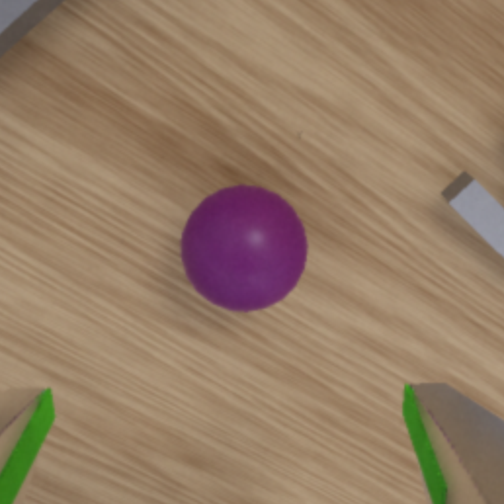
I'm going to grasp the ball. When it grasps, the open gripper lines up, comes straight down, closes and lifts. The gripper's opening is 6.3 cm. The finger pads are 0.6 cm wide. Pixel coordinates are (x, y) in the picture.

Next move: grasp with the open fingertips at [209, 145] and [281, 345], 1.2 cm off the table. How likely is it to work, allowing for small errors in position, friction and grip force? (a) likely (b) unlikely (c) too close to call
a
